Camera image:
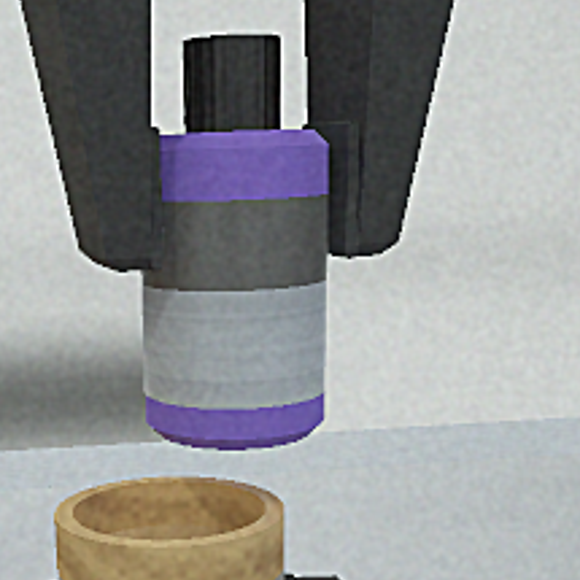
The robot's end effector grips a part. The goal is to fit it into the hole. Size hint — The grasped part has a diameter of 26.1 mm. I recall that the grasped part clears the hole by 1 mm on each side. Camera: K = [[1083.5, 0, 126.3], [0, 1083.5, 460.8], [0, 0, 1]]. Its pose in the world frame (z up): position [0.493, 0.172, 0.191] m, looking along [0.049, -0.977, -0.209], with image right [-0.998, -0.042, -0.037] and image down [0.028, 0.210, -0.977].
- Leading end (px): (234, 430)
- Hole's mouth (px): (168, 508)
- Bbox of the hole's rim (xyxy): [72, 480, 266, 540]
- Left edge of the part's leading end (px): (159, 431)
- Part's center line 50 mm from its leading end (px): (231, 70)
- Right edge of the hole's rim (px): (266, 506)
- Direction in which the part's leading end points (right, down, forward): [0.04, 0.96, 0.27]
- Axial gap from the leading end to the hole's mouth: 9.9 mm
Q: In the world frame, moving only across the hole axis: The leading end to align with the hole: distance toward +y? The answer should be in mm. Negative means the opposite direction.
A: 6.0
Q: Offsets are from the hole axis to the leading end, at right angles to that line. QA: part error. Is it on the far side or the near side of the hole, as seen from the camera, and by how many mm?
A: Far side, 6.2 mm
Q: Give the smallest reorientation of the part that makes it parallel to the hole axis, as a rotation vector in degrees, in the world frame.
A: [1, 0, 0]
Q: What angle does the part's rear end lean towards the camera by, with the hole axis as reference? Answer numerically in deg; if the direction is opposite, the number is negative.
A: 1
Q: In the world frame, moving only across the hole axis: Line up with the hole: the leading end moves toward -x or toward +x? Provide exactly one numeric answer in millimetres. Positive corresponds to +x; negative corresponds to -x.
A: 10.0
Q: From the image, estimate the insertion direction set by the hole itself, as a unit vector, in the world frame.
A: [0.00, -0.05, -1.00]
